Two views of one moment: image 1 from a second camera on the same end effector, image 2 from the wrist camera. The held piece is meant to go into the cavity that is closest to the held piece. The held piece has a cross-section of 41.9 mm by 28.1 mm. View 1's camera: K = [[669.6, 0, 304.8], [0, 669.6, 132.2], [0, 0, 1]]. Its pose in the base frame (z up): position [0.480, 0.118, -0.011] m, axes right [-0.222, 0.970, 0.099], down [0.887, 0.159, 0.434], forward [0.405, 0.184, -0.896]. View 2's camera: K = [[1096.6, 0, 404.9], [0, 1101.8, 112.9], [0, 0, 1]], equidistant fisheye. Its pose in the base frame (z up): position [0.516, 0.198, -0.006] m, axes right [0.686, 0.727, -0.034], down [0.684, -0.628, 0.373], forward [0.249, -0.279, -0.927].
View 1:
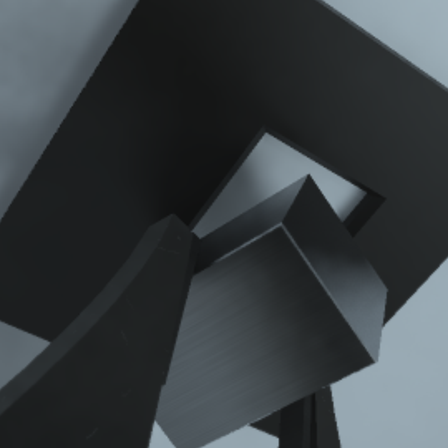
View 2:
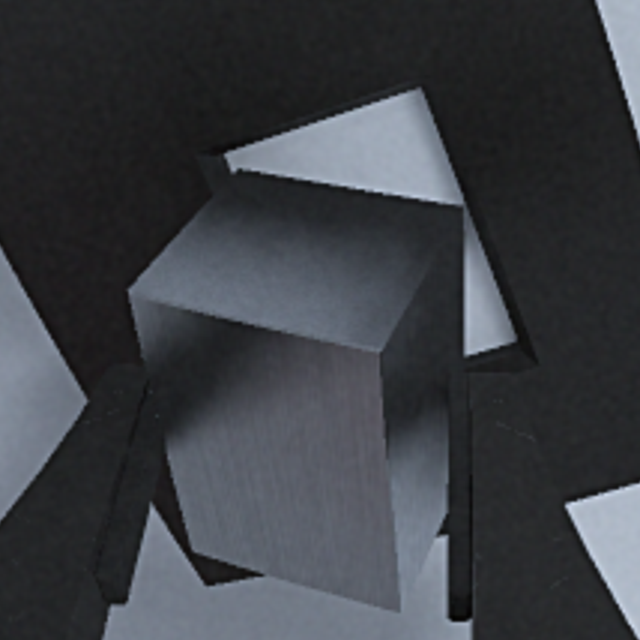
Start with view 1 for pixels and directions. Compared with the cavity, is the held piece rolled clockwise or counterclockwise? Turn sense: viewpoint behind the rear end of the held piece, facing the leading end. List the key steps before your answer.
Across its leading end, its midline runs from (225, 223) to (301, 332)
Matched to the cavity, that would run from (209, 237) to (318, 320)
So it's rolled about 19° clockwise
So: Clockwise

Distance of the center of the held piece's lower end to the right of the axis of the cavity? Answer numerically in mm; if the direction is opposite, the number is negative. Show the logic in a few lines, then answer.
Leading end at (263, 278), cavity at (265, 240)
Gap along the axis ≈ 14.4 mm
Pushed straight in, it lands at (261, 238)
Its miss has a component of 4.5 px left
Scale that way ≈ 4.45 px/mm
Offset = 4.5 / 4.45 = 1.0 mm
So: -1.0

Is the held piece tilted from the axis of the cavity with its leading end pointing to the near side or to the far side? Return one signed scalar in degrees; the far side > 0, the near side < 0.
+12

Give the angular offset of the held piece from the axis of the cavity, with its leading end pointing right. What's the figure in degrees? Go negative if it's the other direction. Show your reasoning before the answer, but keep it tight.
Leading end at (263, 278)
20 mm back along its center line: (237, 330)
If it were straight, that would be at (268, 349)
The difference has a component of 30.1 px left
At about 5.64 px/mm, that's 30.1 / 5.64 = 5.3 mm
Its rear end leans asin(5.3 / 20) = 15° that way, so its leading end points right
So: +15
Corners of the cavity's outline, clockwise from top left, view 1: (266, 136), (374, 201), (265, 329), (159, 278)
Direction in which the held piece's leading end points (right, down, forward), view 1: [0.18, -0.25, 0.95]
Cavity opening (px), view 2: (373, 266)
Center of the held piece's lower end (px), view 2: (358, 327)
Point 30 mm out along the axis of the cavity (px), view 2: (358, 397)
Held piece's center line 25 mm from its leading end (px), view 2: (273, 464)
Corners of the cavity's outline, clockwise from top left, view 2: (213, 162), (420, 93), (522, 359), (334, 412)
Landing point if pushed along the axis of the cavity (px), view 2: (366, 269)

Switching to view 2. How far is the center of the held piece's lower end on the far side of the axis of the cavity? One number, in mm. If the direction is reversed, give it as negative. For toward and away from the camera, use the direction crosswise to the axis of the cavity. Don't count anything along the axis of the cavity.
+0.7
